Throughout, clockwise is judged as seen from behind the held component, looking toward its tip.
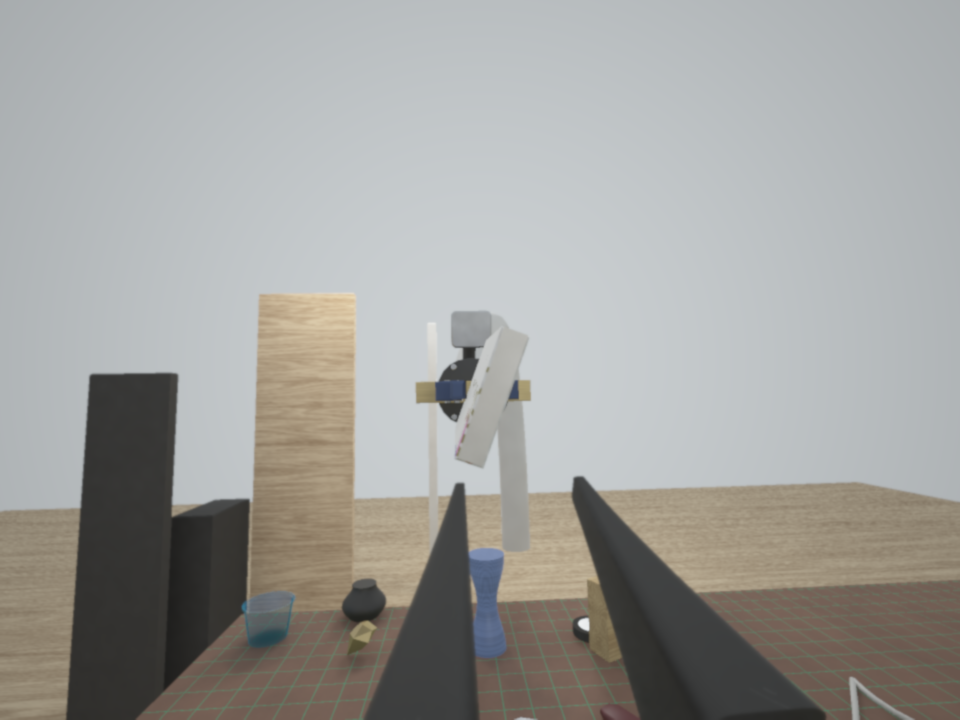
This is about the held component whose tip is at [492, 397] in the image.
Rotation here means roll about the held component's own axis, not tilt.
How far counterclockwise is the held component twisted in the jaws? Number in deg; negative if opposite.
+20

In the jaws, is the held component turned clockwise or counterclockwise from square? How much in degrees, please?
Counterclockwise, 20°
